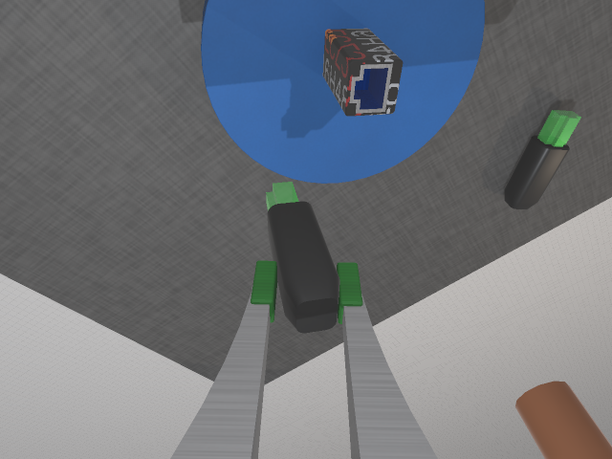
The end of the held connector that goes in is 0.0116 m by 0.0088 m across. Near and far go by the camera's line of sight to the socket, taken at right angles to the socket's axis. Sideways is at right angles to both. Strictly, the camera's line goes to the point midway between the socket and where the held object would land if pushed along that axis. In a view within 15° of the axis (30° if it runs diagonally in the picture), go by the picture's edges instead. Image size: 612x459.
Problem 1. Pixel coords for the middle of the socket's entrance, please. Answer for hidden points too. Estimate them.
[373, 89]
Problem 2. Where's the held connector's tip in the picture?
[282, 196]
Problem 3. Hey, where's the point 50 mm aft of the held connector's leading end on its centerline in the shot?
[314, 306]
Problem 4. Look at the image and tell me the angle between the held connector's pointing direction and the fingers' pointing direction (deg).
12.1°
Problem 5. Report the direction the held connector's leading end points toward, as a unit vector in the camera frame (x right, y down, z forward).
[-0.20, -0.60, 0.77]
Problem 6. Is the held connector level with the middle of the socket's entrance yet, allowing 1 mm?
Yes
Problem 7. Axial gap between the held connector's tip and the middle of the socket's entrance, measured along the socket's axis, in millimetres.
0 mm
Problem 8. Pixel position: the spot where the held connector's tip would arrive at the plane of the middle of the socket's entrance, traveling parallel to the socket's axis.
[282, 195]
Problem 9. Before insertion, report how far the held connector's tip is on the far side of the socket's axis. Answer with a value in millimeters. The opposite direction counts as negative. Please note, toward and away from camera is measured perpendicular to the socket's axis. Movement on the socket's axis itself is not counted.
22
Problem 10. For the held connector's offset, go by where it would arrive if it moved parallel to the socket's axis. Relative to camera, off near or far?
Far
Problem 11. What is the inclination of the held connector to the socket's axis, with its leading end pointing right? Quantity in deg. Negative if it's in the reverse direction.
-2.1
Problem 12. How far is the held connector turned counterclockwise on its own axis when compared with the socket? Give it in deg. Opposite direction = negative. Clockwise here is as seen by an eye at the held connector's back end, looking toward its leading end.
0.0
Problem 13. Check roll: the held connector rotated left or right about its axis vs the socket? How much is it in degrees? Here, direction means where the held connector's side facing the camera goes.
0.0°
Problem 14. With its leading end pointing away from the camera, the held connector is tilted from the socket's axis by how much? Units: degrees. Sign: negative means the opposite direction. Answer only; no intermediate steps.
1.4
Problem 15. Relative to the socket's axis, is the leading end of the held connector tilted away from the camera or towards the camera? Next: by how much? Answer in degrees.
Away, 1.4°
